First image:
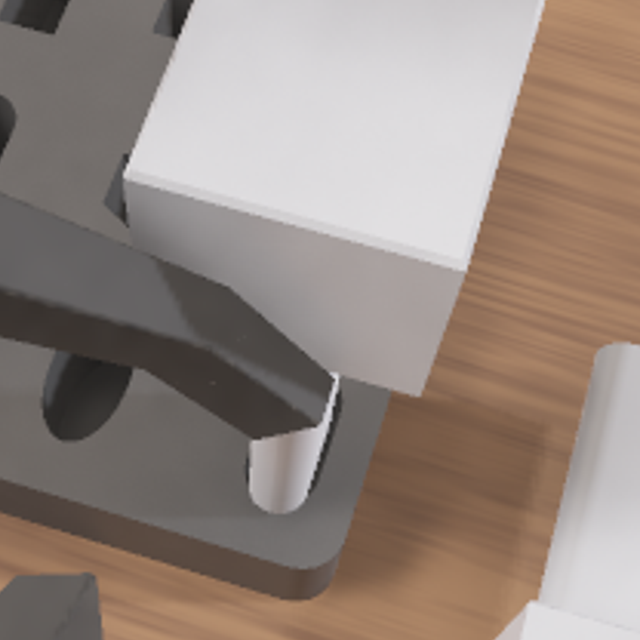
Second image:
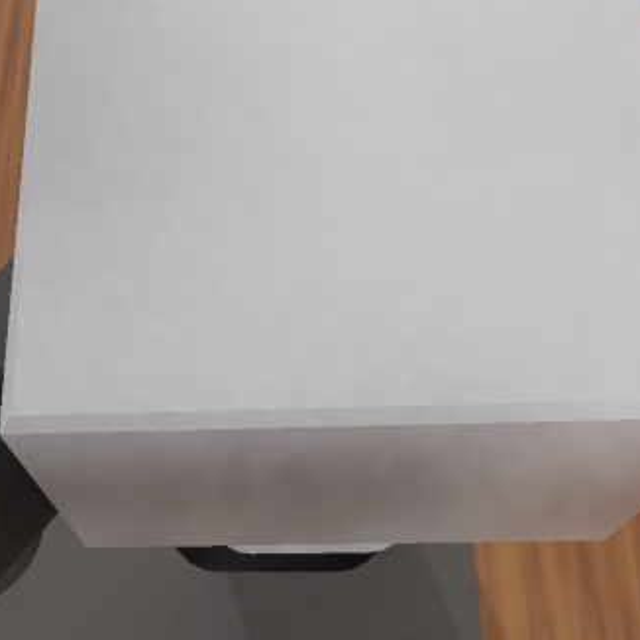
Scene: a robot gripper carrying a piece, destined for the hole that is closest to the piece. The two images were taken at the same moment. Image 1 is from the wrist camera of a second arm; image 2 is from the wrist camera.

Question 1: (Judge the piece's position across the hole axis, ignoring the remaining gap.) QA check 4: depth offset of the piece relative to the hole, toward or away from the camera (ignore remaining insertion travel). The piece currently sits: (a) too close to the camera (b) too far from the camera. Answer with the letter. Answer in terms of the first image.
a
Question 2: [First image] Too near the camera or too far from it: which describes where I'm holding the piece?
Too near the camera.
